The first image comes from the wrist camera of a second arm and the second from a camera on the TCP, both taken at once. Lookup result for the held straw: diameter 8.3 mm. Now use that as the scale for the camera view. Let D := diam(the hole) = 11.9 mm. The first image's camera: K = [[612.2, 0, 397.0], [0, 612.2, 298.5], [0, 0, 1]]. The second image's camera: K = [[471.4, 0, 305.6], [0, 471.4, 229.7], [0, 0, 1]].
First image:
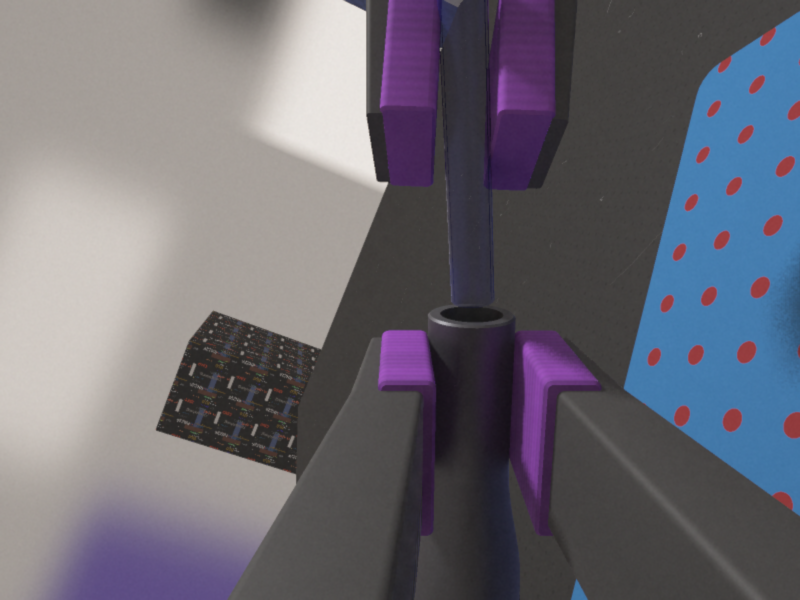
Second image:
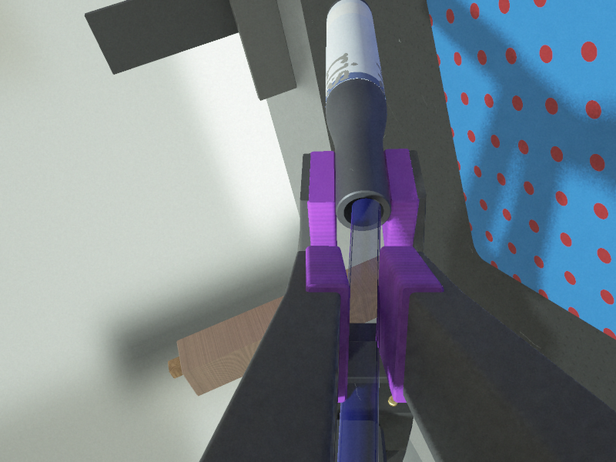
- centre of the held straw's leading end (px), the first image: [472, 300]
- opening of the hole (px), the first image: [471, 314]
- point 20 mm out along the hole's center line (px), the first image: [474, 207]
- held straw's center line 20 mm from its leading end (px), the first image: [469, 197]
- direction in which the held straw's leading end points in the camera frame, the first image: [0.08, 0.93, 0.36]
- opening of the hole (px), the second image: [363, 212]
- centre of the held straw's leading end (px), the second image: [366, 207]
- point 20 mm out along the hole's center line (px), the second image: [367, 263]
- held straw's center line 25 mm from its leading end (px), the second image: [363, 282]
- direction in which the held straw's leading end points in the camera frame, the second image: [0.10, -0.79, 0.60]
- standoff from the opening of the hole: 1.9 mm
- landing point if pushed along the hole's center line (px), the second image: [365, 203]
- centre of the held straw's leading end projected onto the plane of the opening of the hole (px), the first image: [472, 309]

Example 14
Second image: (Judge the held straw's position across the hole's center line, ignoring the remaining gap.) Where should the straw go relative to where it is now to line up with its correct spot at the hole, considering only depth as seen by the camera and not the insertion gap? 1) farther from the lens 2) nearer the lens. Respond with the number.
1

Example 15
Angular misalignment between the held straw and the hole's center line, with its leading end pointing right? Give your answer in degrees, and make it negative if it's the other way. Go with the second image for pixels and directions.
+5

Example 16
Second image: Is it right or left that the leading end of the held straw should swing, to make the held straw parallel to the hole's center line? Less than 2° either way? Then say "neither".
left

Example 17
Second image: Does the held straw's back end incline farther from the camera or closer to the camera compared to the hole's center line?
farther

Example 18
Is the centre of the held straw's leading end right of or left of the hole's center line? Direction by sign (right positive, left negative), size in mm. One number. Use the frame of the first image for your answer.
+0.2
